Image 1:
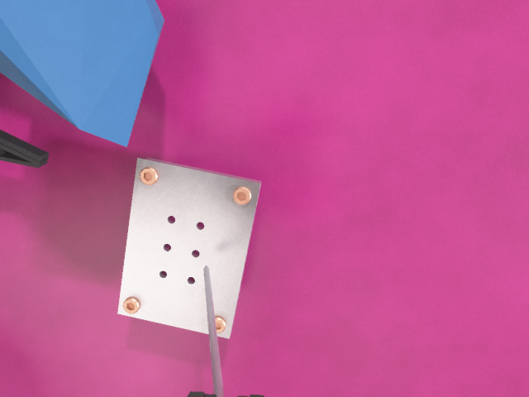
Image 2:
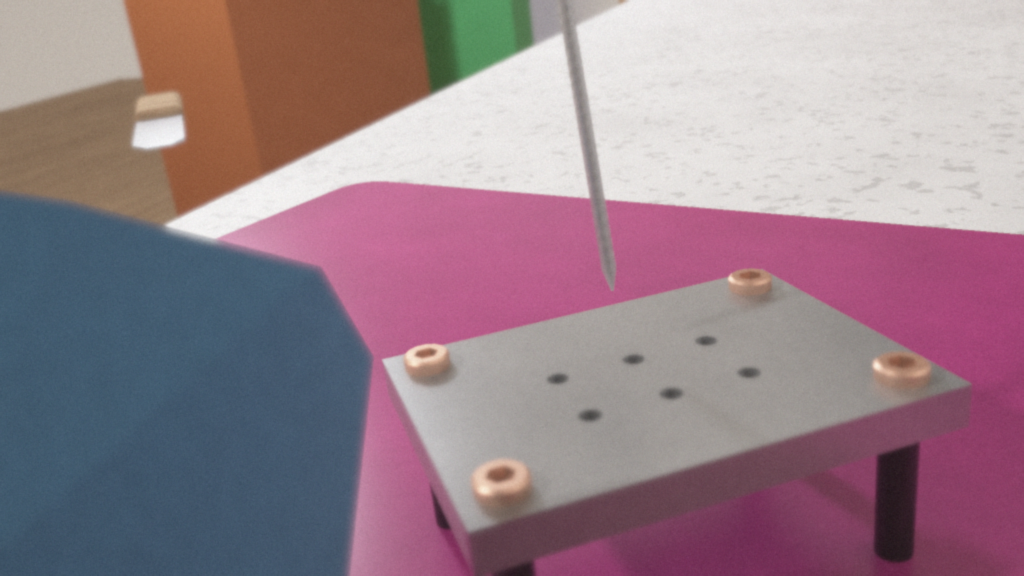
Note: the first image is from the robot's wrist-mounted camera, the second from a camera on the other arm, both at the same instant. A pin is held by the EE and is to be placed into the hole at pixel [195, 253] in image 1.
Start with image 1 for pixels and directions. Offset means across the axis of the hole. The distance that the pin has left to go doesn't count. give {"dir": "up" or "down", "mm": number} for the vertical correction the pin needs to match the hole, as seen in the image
{"dir": "up", "mm": 1.3}
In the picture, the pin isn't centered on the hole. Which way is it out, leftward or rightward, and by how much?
Rightward, 5.7 mm
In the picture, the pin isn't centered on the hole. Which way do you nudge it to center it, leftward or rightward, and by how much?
Leftward, 5.7 mm
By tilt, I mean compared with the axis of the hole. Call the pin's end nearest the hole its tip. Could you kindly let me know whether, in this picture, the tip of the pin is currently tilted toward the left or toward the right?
The tip is tilted toward the left.
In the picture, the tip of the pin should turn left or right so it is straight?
right
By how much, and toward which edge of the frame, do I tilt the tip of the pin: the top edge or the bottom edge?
4° toward the bottom edge
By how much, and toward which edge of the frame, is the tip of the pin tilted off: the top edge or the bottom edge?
4° toward the top edge
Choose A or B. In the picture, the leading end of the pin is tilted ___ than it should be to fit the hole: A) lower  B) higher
B
